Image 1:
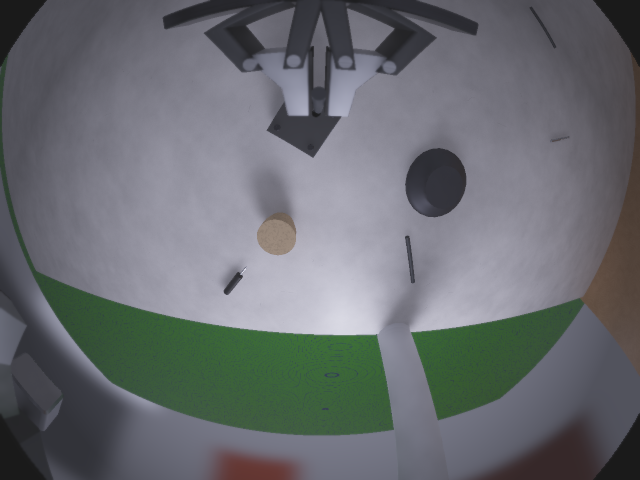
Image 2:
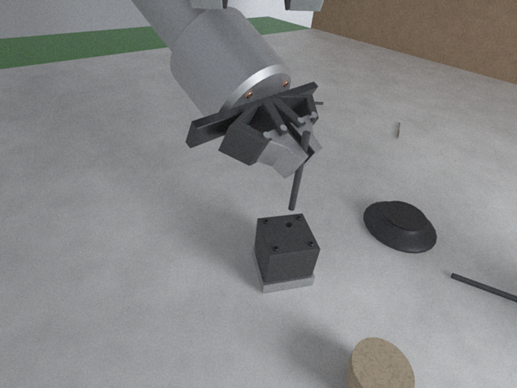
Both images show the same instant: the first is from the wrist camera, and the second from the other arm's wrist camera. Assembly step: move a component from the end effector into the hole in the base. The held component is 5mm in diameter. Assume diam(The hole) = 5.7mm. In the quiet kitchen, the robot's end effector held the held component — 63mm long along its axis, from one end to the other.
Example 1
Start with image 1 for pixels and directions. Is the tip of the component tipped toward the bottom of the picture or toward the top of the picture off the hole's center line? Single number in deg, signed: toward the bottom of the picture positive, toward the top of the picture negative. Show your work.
Tip at [318, 109]
50 mm back along its center line: [318, 98]
If it were straight, that would be at [318, 98]
The difference has a component of 0.4 px toward the bottom of the picture
At about 2.4 px/mm, that's 0.4 / 2.4 = 0.2 mm
Its upper end leans asin(0.2 / 50) = 0° that way
Answer: 0
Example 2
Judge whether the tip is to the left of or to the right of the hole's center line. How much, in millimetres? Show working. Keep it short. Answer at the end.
Tip at [318, 109], hole at [316, 112]
Gap along the axis ≈ 14.6 mm
Pushed straight in, it lands at [318, 111]
Its miss has a component of 2.2 px to the right
Scale that way ≈ 1.52 px/mm
Offset = 2.2 / 1.52 = 1.4 mm
Answer: Right, 1.4 mm
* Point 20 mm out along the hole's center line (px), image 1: [315, 110]
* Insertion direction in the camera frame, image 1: [-0.01, -0.47, 0.88]
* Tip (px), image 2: [291, 208]
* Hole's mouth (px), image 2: [288, 224]
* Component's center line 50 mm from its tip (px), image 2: [303, 151]
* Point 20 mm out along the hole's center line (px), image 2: [292, 204]
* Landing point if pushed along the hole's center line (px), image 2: [288, 222]
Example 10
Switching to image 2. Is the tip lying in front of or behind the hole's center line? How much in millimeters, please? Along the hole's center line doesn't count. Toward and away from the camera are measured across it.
Behind, 1.8 mm
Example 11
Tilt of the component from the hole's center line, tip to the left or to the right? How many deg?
0 degrees
